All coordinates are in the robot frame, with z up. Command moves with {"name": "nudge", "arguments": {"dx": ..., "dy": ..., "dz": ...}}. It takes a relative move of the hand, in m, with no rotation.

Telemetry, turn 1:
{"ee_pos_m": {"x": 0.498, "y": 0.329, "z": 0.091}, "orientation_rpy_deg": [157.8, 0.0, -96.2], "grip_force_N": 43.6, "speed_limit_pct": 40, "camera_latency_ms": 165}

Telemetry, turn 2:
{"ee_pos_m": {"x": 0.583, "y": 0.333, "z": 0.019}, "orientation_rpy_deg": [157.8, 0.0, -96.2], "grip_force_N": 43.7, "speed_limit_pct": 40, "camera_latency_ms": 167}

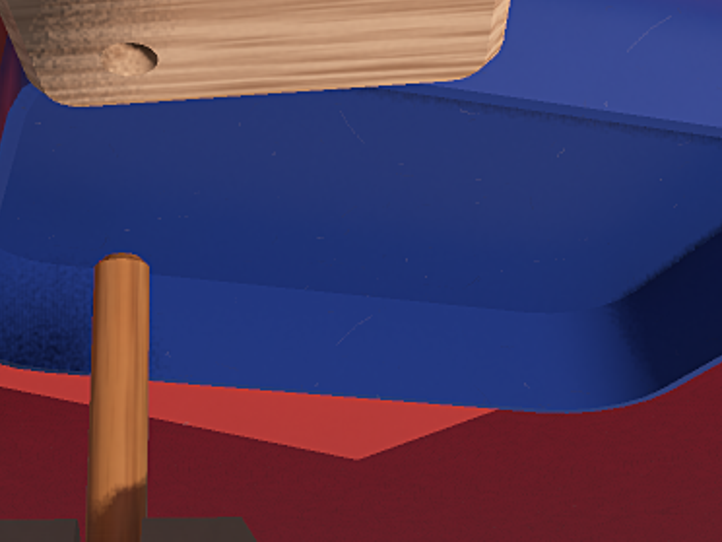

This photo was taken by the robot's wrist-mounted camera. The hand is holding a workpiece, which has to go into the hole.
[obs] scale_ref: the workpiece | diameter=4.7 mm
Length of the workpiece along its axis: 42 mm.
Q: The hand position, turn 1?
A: {"x": 0.498, "y": 0.329, "z": 0.091}

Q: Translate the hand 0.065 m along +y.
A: {"name": "nudge", "arguments": {"dx": 0.000, "dy": 0.065, "dz": 0.000}}

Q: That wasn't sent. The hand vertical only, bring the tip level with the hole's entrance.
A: {"name": "nudge", "arguments": {"dx": 0.000, "dy": 0.000, "dz": -0.018}}
